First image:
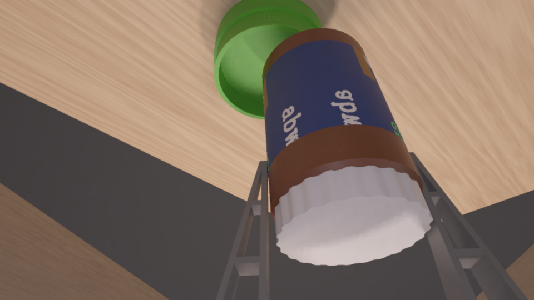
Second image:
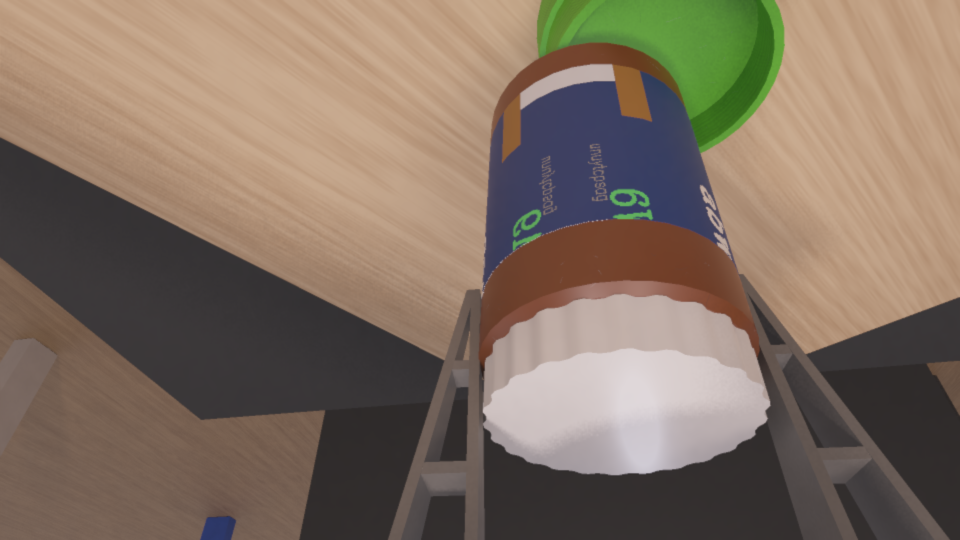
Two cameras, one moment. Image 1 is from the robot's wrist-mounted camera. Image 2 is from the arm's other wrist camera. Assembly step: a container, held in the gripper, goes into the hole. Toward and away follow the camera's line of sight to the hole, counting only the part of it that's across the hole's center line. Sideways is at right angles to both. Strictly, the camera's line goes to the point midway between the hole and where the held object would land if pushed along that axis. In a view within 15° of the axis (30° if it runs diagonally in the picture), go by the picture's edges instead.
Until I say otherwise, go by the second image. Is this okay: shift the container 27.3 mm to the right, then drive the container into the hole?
Not yet. Swing the container's tail end 2° to the right, pivoting on its leading end. Then make that move, and push it straight in.
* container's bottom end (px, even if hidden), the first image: (313, 74)
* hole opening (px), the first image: (271, 78)
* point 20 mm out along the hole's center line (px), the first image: (272, 99)
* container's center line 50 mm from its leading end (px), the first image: (327, 135)
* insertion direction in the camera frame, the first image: [-0.01, -0.76, 0.65]
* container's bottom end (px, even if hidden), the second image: (585, 128)
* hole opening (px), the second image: (662, 78)
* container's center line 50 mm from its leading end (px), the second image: (598, 238)
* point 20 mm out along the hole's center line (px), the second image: (675, 114)
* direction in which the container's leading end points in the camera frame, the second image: [0.05, -0.77, 0.64]
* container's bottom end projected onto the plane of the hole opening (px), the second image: (581, 108)
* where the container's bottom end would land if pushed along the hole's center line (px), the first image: (311, 63)

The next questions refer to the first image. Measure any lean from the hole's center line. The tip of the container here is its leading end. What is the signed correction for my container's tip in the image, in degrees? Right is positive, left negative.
2°

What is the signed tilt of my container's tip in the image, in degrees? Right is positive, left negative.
-2°

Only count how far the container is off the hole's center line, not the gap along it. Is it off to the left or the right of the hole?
right

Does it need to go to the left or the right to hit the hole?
left
